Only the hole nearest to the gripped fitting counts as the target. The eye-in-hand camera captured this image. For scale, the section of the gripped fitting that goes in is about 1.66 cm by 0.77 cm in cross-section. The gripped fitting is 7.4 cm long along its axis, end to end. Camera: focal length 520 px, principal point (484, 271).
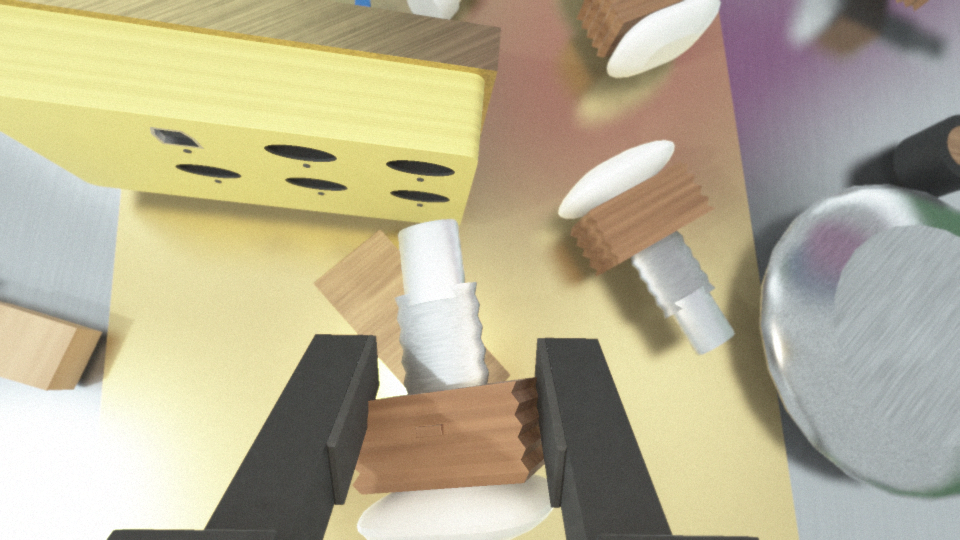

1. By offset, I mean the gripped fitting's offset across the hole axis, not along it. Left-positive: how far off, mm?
-3 mm

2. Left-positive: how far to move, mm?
3 mm

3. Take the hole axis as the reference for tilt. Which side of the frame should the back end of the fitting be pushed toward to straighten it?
Left
